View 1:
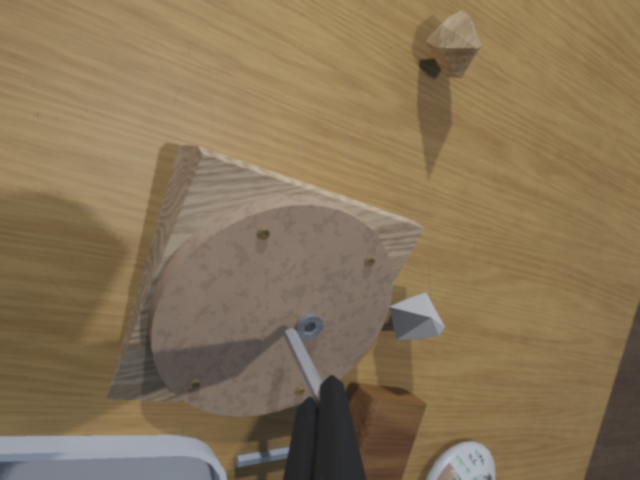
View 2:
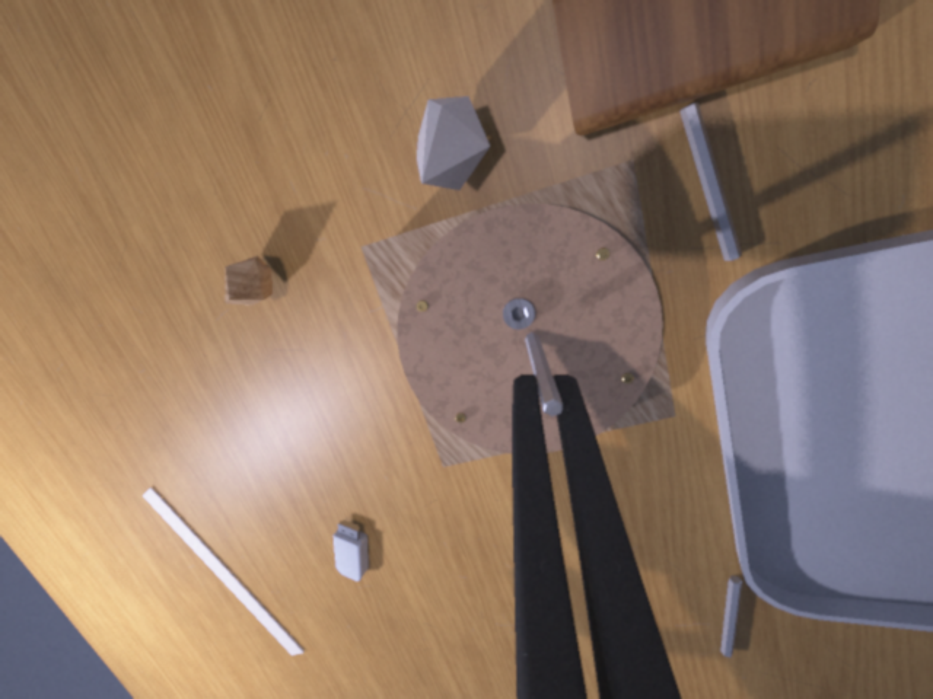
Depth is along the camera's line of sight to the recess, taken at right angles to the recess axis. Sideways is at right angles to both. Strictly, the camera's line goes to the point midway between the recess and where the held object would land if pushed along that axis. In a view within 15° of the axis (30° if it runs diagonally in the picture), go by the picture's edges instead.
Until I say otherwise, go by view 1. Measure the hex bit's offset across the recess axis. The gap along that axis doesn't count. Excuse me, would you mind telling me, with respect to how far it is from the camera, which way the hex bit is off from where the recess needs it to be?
Too near the camera
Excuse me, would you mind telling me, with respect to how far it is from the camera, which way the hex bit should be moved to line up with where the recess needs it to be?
Farther from the camera
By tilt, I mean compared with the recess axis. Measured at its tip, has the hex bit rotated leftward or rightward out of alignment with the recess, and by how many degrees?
Rightward, 2.7°
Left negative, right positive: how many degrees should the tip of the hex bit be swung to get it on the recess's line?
-2.7°
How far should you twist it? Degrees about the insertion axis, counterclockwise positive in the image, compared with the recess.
+17.5
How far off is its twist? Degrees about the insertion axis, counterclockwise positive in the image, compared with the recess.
-17.5
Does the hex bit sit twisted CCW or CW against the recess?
It sits twisted 17.5° CW.
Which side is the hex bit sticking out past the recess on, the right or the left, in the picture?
left
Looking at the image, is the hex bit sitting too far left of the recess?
Yes
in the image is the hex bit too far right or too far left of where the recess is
too far left
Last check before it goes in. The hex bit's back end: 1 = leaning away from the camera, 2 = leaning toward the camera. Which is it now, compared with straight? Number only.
2
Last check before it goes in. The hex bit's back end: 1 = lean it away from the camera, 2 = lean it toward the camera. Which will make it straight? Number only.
1
